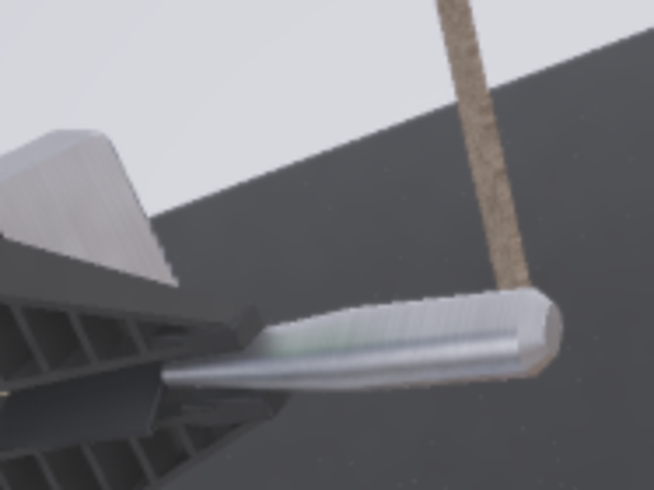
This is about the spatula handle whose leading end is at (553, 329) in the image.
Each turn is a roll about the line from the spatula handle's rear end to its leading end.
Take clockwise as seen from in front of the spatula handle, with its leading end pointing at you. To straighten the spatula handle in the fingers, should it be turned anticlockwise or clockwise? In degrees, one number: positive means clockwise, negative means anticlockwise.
27

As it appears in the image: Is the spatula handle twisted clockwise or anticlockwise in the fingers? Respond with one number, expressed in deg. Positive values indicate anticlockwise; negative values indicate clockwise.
27
